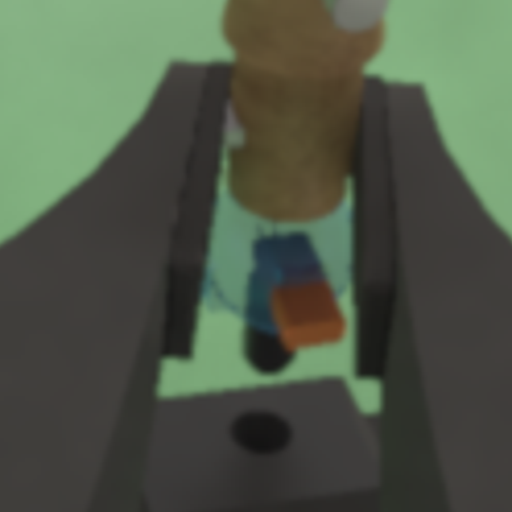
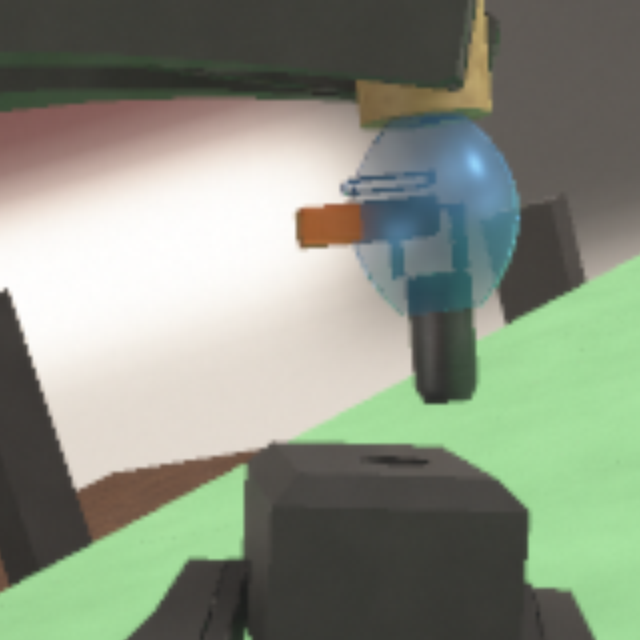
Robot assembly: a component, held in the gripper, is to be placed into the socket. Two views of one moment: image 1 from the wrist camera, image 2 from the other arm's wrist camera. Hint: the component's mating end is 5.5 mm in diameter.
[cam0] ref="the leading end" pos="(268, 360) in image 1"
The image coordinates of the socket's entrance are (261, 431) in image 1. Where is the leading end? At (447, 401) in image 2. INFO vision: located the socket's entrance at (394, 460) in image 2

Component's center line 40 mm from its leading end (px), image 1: (302, 28)
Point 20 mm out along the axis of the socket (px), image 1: (278, 265)
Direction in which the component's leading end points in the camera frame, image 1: [-0.04, 0.77, 0.64]
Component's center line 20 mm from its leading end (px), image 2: (428, 160)
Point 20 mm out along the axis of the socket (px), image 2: (407, 224)
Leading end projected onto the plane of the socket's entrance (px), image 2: (443, 464)
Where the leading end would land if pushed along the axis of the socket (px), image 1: (263, 402)
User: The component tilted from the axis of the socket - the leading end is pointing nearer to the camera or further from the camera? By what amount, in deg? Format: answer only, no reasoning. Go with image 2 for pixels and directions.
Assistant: Nearer, 1 deg
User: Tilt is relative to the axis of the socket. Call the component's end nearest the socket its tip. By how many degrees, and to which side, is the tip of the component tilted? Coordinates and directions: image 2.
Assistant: 8° to the right
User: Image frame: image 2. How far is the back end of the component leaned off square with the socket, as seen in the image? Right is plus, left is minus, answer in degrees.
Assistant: -8°
